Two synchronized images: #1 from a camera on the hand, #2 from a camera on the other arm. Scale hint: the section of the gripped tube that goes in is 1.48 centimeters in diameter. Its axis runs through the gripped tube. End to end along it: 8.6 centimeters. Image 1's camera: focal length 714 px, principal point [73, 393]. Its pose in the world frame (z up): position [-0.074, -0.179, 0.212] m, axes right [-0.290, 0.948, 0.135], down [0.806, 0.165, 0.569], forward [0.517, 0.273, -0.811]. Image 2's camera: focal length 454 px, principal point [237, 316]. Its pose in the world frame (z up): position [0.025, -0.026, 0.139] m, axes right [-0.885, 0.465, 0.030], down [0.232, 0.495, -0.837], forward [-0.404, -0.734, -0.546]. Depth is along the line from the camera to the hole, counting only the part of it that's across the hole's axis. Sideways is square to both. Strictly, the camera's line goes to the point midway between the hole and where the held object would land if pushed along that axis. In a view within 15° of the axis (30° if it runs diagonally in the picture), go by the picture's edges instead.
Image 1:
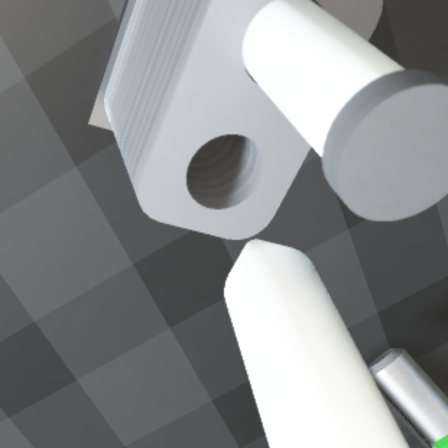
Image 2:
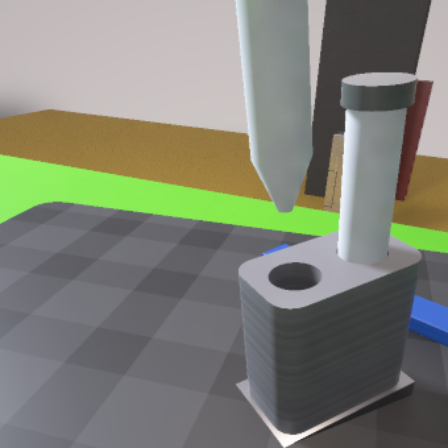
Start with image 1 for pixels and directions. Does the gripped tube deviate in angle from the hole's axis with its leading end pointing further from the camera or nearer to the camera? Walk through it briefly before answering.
Leading end at [254, 248]
30 mm back along its center line: [294, 346]
If it were straight, that would be at [313, 353]
The difference has a component of 14.9 px nearer to the camera
At about 4.94 px/mm, that's 14.9 / 4.94 = 3.0 mm
Its rear end leans asin(3.0 / 30) = 6° that way, so its leading end points further from the camera
Answer: Further

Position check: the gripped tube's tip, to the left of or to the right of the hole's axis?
Left

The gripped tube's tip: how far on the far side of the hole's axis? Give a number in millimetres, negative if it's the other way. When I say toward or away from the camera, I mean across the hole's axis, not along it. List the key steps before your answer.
Image 1: leading end at [254, 248], hole at [225, 173]
Image 2: leading end at [285, 210], hole at [295, 275]
Let g be the gap along the axis, d the offset away from image 1's camera, and s the offset to the right in image 1
s ≈ -2.1 mm
In image 1 it looks 14.0 mm out along the axis: 0.5 g + 0.87 d + 0.01 s = 14.0
In image 2 it looks 16.5 mm out along the axis: 0.85 g - 0.52 d - 0.04 s = 16.5
Solving: g = 21.6 mm, d = 3.7 mm
Answer: 3.7
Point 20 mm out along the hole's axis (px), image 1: [254, 222]
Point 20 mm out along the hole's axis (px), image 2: [294, 210]
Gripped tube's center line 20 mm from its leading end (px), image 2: [279, 126]
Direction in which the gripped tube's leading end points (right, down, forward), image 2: [0.12, 0.86, 0.50]
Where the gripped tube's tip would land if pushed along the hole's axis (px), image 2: [286, 282]
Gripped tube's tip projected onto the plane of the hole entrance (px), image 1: [223, 193]

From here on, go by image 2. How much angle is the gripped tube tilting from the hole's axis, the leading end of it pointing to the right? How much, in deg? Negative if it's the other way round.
3
